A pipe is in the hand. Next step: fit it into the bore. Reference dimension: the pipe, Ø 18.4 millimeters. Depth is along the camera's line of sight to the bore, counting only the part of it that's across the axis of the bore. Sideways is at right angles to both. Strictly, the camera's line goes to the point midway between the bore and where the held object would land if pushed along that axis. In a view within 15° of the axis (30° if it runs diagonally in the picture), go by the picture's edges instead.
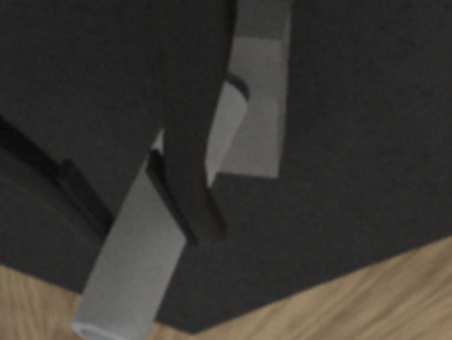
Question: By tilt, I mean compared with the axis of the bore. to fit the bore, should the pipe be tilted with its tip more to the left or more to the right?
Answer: left
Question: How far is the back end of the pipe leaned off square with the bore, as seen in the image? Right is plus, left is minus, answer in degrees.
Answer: -10°
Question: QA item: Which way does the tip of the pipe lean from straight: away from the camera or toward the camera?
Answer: The tip leans 5° toward the camera.
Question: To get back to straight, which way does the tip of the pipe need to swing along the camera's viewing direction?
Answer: Away from the camera
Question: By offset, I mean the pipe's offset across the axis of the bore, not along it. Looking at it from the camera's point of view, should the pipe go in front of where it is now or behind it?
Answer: behind
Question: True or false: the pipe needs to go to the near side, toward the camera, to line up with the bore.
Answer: False
